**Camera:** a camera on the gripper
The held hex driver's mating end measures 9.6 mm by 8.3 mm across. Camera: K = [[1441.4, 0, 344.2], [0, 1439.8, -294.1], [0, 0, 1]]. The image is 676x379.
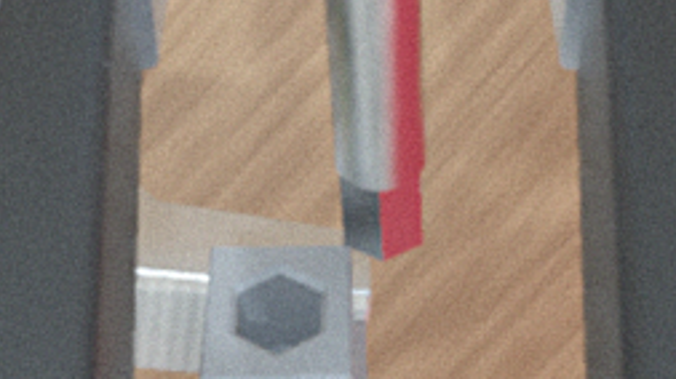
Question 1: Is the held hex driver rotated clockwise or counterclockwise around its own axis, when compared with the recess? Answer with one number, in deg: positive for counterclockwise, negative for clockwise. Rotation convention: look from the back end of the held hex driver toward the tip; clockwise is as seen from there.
-2
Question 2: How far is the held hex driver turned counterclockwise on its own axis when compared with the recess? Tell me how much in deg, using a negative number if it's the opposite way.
-2
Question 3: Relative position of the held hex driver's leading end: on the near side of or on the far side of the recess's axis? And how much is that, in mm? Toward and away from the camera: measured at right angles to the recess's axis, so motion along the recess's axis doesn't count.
far side, 7.6 mm
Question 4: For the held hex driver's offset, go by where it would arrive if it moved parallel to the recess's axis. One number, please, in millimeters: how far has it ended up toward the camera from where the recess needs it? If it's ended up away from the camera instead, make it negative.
-7.6 mm
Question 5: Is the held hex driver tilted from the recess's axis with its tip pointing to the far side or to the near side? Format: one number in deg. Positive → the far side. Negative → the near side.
-4
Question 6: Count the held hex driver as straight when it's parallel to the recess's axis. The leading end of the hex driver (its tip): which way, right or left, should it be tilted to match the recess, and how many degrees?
Left, 2°
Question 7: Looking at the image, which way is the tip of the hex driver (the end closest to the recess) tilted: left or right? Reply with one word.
right
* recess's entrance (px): (278, 308)
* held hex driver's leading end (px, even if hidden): (384, 232)
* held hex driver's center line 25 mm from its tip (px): (374, 38)
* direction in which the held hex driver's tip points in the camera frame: [0.05, 0.91, 0.40]
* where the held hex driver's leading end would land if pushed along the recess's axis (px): (383, 246)
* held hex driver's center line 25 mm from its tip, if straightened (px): (385, 48)
